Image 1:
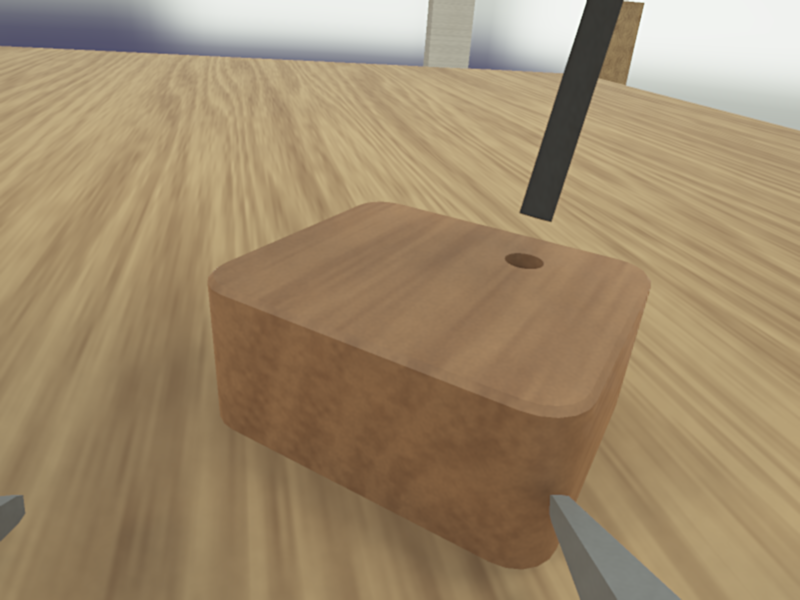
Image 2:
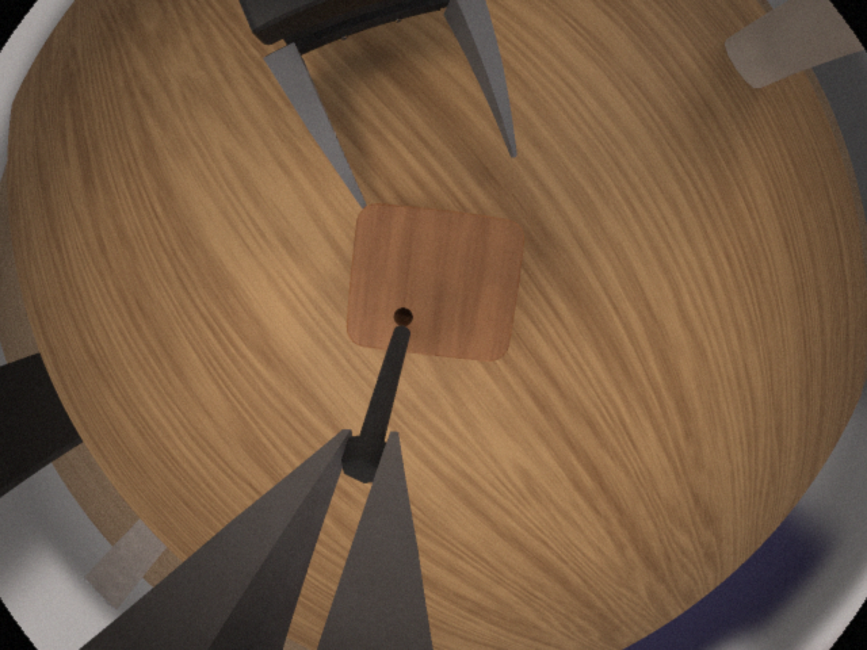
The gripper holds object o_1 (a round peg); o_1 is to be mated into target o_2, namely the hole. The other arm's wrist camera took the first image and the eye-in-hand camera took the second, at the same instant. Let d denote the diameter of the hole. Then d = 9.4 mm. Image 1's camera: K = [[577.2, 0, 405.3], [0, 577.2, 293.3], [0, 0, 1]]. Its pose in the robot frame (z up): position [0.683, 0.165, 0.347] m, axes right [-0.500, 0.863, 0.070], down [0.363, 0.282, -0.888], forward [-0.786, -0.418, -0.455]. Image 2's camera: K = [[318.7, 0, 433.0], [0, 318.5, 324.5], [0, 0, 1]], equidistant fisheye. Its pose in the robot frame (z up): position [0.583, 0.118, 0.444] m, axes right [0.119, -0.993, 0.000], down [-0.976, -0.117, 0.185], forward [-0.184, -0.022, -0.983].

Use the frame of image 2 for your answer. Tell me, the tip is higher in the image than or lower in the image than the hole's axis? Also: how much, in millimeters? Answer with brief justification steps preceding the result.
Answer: Tip at [402, 332], hole at [403, 317]
Gap along the axis ≈ 9.1 mm
Pushed straight in, it lands at [403, 329]
Its miss has a component of 11.9 px toward the bottom of the picture
Scale that way ≈ 2.03 px/mm
Offset = 11.9 / 2.03 = 5.9 mm
Answer: 5.9 mm lower
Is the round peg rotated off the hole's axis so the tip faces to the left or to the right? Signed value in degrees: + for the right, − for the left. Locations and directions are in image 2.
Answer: +4
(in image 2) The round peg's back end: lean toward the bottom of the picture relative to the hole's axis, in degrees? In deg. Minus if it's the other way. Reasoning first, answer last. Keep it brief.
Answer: Tip at [402, 332]
50 mm back along its center line: [378, 413]
If it were straight, that would be at [386, 367]
The difference has a component of 50.9 px toward the bottom of the picture
At about 2.87 px/mm, that's 50.9 / 2.87 = 17.7 mm
Its back end leans asin(17.7 / 50) = 21° that way, so its tip points toward the top of the picture
Answer: +21
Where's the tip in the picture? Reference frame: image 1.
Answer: [535, 217]
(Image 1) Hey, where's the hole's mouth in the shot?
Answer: [524, 260]
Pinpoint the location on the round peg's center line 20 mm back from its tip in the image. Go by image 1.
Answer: [561, 135]
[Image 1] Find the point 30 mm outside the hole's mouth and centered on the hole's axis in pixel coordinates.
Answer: [546, 133]
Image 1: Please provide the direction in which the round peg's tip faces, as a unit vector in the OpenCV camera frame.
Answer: [-0.28, 0.95, 0.15]
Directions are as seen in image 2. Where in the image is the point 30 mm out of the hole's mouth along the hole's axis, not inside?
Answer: [396, 329]
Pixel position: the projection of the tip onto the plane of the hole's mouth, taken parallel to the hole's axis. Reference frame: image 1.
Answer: [528, 252]
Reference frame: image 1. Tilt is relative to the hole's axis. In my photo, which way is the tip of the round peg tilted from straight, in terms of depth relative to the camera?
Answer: Toward the camera
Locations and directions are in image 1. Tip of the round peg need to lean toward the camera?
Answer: No
